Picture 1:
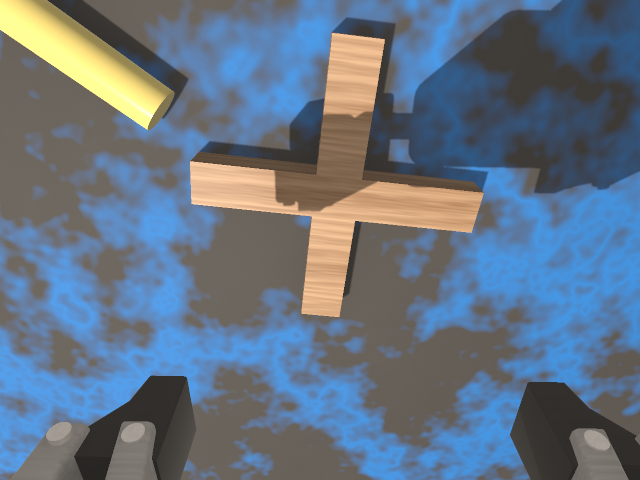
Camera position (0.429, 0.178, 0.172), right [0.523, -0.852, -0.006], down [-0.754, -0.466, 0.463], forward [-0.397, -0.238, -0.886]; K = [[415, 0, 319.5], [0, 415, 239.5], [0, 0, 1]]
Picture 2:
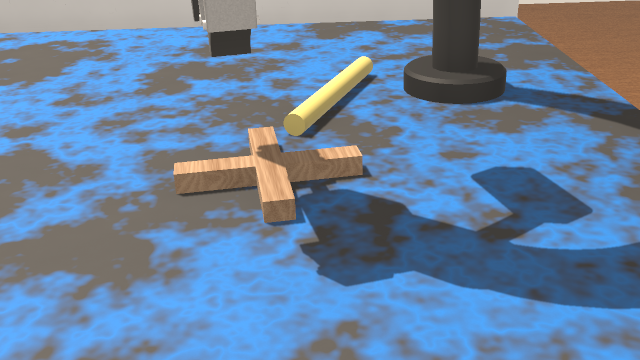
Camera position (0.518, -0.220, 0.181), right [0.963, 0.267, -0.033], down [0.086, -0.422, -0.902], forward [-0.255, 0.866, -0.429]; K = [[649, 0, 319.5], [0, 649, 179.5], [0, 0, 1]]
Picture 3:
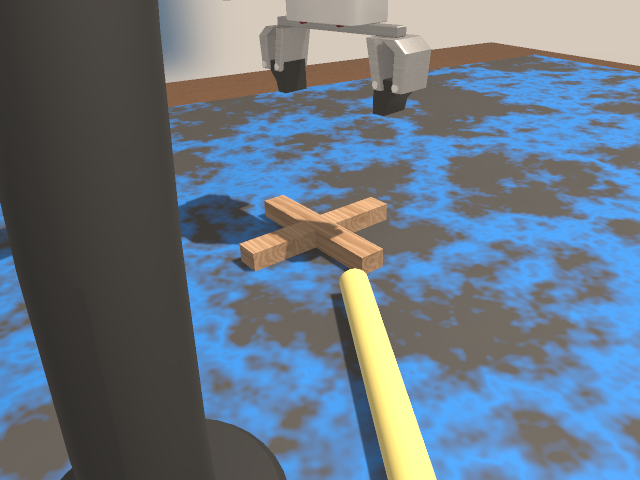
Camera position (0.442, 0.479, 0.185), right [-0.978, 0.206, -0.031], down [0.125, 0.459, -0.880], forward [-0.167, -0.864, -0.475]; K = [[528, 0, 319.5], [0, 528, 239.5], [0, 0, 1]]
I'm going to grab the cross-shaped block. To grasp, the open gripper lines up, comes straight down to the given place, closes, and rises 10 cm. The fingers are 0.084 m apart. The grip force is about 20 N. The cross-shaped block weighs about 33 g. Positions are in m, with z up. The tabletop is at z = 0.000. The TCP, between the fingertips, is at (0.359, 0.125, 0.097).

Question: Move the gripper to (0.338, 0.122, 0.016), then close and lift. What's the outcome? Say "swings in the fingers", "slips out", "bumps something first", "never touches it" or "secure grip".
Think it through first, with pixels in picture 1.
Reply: Open fingertips: (230, 288) and (415, 292)
Their height above the table: 0.016 m
Way in: clear.
Between the pads: nothing. They close 0.002 m short of it.
Answer: never touches it

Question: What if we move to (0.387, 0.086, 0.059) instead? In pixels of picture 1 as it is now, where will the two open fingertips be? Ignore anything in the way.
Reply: (365, 303) and (616, 307)
